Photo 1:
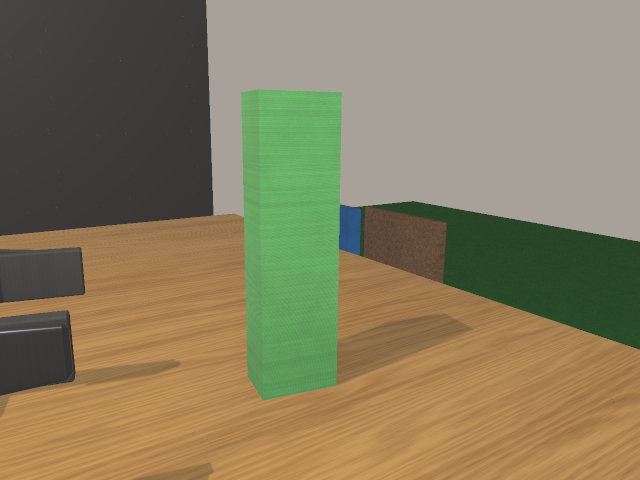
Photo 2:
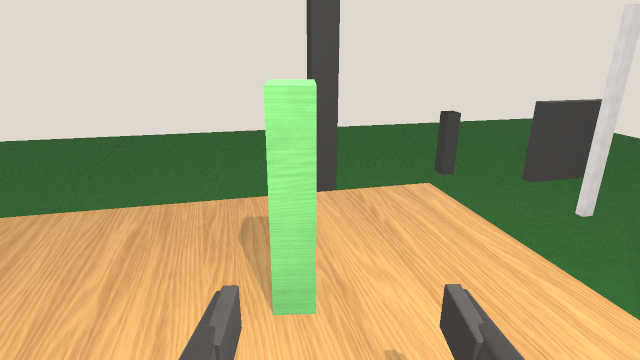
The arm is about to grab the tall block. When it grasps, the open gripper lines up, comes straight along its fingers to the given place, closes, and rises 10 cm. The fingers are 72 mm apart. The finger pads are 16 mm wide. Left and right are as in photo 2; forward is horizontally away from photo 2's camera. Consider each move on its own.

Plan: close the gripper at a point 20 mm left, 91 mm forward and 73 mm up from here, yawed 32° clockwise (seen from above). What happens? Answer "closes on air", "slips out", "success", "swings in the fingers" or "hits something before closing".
success

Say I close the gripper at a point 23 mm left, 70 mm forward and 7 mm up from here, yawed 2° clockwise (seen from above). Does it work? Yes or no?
Yes

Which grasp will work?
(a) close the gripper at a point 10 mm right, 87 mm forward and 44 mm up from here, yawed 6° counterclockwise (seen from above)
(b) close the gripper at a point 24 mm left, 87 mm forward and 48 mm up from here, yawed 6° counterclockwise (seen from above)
(b)

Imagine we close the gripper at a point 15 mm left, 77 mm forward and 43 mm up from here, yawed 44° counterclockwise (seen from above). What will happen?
It slips out as the fingers close.

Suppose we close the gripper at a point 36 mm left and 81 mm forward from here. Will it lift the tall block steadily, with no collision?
Yes

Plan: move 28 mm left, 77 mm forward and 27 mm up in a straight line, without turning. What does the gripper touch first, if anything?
Nothing

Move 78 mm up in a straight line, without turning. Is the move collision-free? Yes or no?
Yes

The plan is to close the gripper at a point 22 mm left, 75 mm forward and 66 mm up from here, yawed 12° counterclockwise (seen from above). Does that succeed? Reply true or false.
true

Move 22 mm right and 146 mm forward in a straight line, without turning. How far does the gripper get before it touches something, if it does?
About 67 mm

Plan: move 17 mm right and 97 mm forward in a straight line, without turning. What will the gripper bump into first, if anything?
The tall block
